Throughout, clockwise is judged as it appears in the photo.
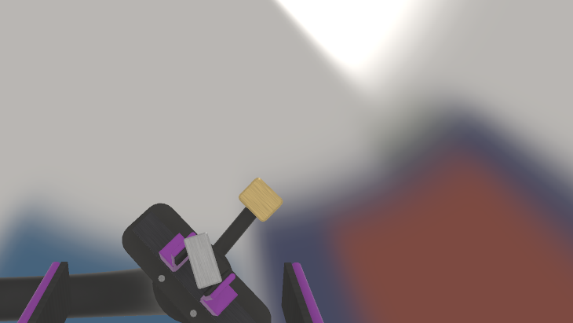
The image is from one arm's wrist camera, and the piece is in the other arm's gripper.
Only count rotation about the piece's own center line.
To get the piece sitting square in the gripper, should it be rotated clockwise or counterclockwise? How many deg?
counterclockwise, 27 degrees
